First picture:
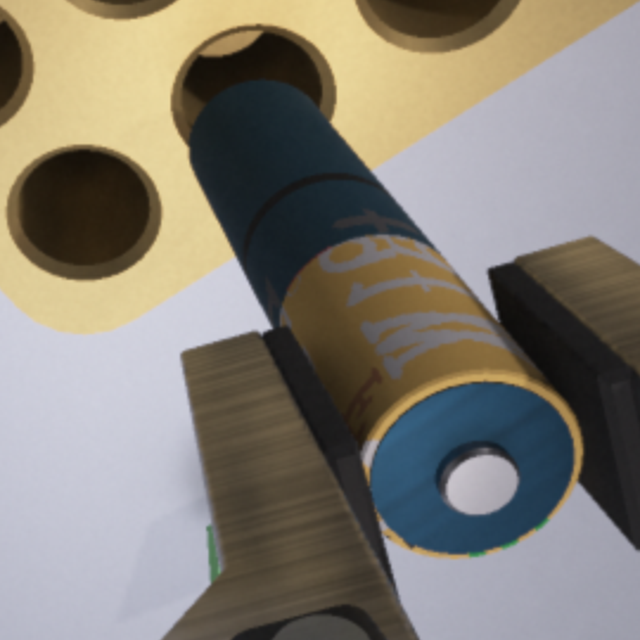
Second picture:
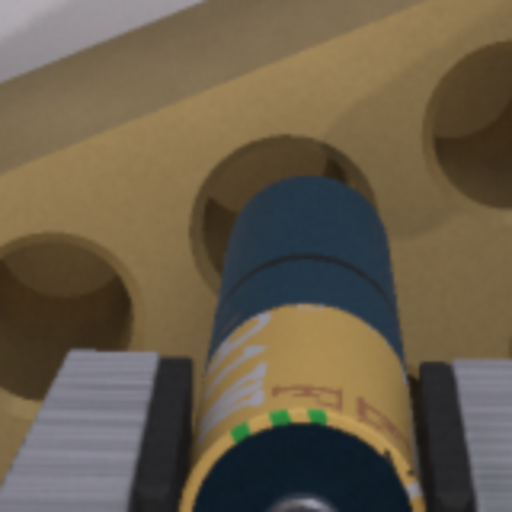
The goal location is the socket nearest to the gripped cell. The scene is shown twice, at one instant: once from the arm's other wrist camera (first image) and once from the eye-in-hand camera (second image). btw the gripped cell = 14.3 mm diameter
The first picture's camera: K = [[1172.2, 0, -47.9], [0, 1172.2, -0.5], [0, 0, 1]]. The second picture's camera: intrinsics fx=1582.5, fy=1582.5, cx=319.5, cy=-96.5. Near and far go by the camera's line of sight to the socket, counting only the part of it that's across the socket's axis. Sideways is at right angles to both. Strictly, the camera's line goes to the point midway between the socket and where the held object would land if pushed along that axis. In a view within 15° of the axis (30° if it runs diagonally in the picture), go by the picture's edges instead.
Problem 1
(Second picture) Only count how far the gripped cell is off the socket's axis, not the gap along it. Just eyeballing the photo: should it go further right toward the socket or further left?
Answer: It should go further left.
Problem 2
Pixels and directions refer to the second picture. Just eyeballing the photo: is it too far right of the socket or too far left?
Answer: It's too far right.
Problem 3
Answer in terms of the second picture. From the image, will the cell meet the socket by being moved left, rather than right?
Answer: Yes
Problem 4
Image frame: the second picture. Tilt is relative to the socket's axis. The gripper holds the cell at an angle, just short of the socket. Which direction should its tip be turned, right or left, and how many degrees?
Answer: Left, 6 degrees
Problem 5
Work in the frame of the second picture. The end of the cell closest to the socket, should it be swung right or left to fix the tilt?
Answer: It should be swung left.
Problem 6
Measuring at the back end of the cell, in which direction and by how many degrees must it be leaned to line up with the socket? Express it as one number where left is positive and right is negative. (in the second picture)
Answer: -6°
